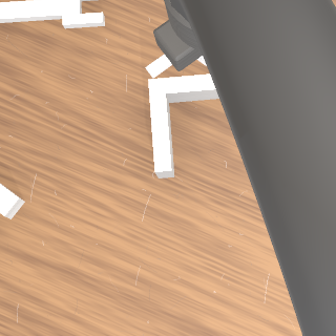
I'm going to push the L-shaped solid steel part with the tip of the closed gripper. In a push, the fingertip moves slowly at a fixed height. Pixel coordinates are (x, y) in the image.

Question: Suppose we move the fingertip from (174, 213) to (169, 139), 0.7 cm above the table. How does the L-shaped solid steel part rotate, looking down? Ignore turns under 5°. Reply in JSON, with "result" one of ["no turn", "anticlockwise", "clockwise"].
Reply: {"result": "clockwise"}
